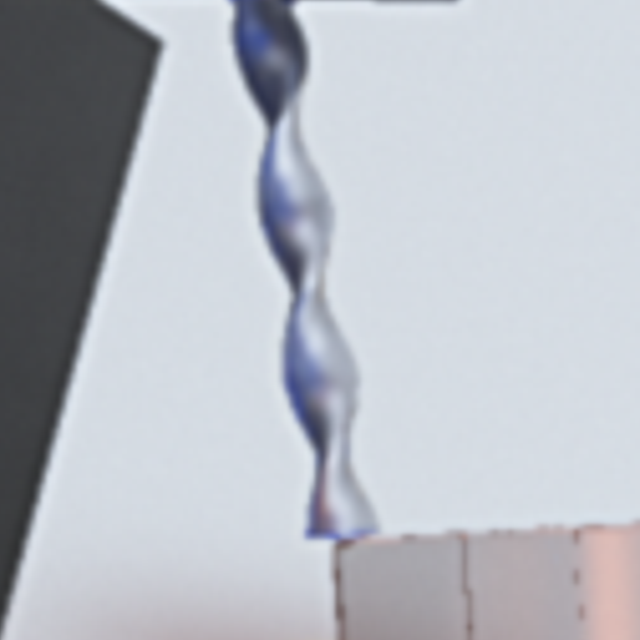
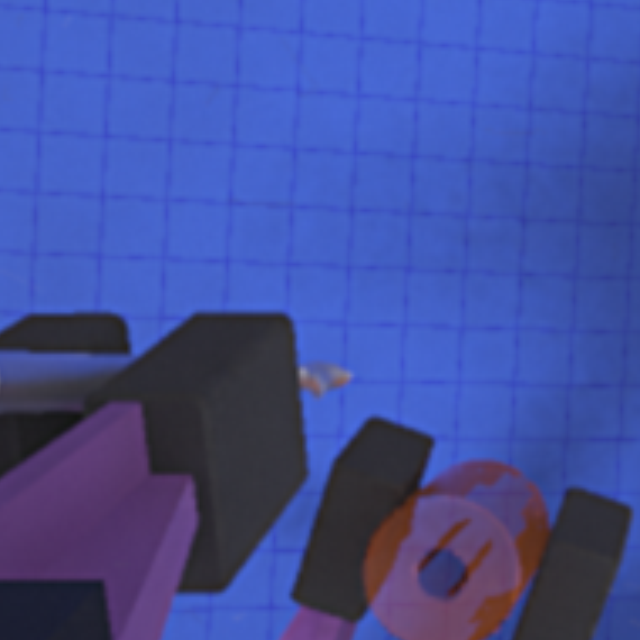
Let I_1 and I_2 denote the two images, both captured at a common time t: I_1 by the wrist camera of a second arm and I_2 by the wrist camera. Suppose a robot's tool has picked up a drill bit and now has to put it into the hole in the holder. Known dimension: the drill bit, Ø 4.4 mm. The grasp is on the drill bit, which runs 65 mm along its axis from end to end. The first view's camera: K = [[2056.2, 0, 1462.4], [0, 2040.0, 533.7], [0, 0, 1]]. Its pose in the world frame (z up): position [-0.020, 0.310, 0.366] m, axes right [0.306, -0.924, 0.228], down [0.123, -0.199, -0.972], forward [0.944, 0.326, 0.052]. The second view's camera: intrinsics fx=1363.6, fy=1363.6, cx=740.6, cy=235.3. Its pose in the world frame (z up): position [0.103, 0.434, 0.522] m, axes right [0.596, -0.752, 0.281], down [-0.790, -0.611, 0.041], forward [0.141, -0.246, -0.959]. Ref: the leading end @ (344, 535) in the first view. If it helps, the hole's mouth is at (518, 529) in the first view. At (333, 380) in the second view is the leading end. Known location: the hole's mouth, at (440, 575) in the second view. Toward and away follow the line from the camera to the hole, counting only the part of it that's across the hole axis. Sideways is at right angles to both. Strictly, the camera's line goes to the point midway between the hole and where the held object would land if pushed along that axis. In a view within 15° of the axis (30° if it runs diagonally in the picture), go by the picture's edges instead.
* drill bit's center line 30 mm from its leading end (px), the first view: (277, 89)
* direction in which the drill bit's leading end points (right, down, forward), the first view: [0.18, 0.98, -0.06]
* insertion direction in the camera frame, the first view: [0.06, 1.00, 0.02]
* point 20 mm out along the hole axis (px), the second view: (395, 627)
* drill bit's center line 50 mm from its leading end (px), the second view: (88, 382)
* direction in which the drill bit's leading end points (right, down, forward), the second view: [0.10, 0.10, 0.99]
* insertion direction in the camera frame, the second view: [0.01, -0.02, 1.00]
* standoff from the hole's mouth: 0.3 mm
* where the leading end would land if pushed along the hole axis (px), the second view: (334, 380)
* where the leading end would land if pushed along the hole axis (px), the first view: (345, 540)
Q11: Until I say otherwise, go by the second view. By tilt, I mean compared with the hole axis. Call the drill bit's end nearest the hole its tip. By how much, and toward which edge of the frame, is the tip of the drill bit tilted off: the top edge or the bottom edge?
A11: 7° toward the bottom edge
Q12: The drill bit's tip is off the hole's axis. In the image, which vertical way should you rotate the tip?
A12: Up
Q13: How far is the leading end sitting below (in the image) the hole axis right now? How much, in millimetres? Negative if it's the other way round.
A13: -22.9
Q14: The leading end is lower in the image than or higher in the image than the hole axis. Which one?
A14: higher
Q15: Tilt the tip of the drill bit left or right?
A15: Left
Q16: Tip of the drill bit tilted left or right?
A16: Right
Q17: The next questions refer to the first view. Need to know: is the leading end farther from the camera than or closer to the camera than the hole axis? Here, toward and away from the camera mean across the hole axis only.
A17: farther
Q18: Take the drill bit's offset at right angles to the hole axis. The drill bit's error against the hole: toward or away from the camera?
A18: Away
